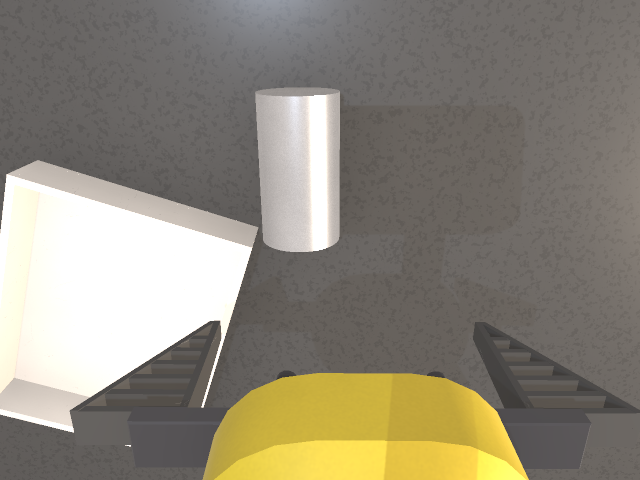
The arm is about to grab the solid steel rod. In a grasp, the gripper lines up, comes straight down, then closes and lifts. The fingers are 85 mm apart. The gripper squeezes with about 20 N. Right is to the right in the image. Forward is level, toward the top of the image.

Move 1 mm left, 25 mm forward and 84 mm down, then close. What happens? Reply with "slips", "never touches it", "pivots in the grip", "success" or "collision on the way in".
slips

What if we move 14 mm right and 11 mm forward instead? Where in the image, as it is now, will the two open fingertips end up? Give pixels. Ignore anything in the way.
(262, 301) and (521, 302)

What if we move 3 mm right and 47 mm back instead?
(237, 438) and (466, 439)

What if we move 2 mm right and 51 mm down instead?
(247, 265) and (445, 266)

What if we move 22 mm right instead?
(287, 329) and (540, 330)
